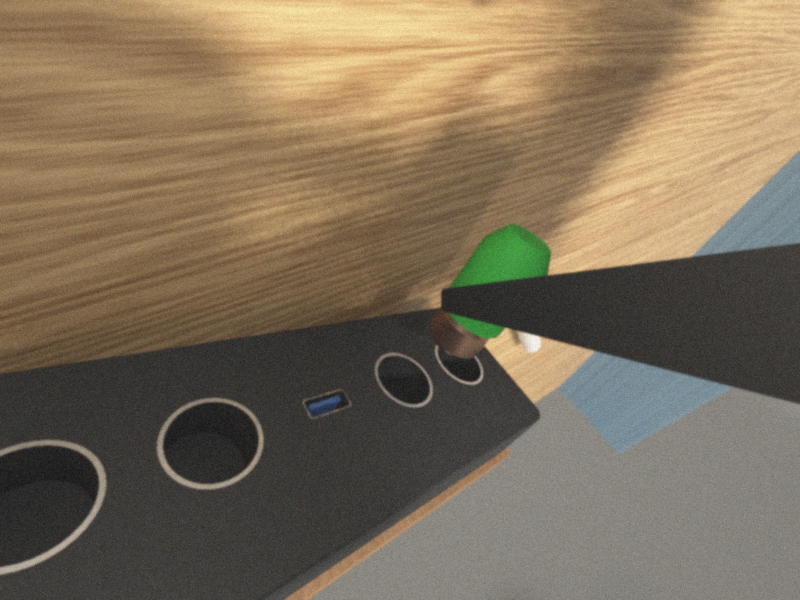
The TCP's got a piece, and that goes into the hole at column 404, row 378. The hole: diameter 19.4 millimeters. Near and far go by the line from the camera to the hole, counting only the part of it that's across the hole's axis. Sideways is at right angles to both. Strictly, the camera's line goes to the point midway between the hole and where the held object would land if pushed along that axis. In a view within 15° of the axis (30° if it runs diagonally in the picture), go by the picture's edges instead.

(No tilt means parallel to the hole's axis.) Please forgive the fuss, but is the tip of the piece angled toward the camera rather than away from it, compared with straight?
Yes
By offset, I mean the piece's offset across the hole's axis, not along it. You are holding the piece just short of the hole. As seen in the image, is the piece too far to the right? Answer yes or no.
Yes
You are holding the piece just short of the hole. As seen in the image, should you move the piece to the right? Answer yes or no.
No
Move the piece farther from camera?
No
